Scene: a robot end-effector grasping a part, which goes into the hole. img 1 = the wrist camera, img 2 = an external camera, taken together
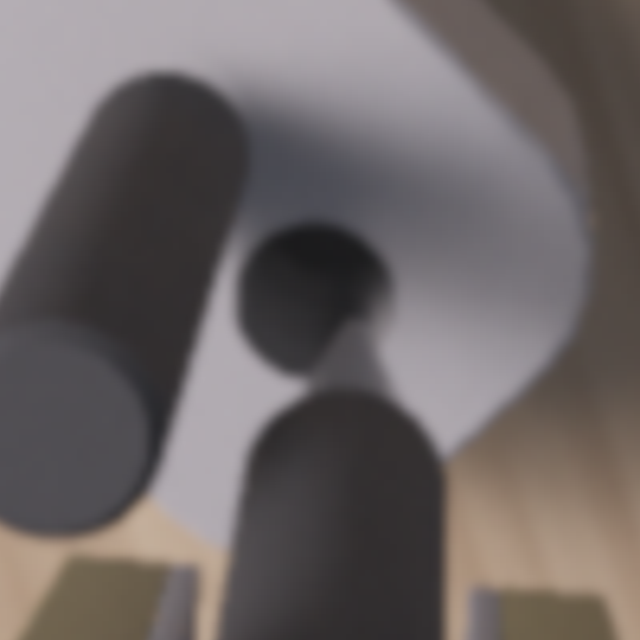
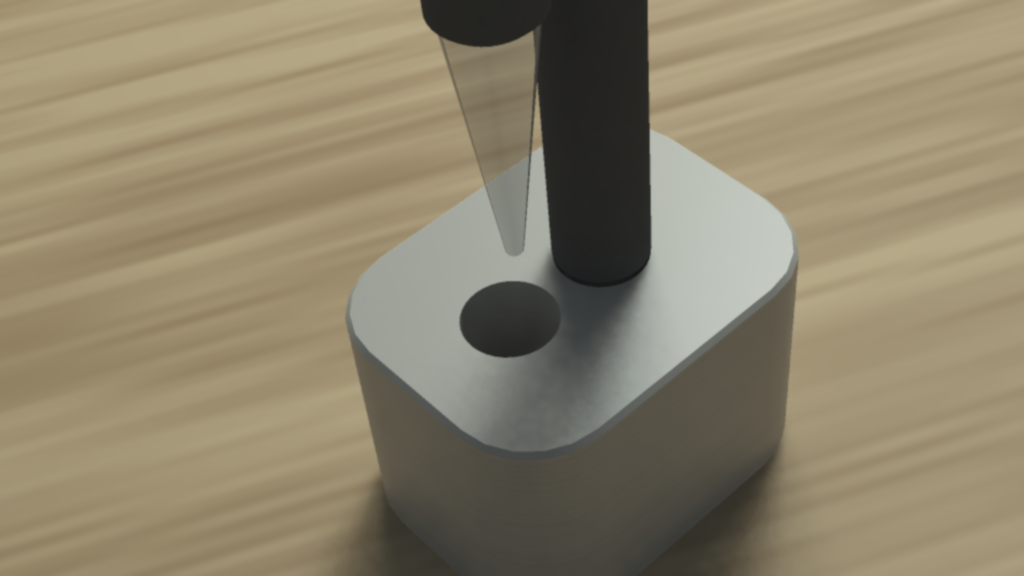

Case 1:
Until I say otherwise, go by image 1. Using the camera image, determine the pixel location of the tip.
(356, 335)
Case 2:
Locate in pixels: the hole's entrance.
(314, 302)
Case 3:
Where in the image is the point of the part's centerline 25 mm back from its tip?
(348, 434)
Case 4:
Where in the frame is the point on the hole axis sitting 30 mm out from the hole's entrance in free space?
(294, 410)
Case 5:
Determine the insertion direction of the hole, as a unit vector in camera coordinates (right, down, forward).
[0.05, -0.36, 0.93]
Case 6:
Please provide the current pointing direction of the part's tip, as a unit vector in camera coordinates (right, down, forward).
[0.03, -0.36, 0.93]
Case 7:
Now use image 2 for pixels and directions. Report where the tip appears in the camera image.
(514, 249)
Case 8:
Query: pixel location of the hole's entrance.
(510, 318)
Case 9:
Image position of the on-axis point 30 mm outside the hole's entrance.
(489, 144)
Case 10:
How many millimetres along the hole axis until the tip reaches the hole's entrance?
16.8 mm
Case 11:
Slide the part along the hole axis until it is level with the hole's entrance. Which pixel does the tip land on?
(524, 341)
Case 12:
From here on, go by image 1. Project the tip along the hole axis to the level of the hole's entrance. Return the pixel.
(364, 278)
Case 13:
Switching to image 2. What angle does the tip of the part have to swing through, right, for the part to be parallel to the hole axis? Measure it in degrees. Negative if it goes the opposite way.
0
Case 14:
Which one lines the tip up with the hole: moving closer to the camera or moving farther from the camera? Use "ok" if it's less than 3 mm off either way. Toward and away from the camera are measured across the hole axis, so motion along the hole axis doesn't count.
farther
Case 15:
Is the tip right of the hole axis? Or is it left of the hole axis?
right
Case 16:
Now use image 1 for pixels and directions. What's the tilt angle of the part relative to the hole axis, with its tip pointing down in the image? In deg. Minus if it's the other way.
0
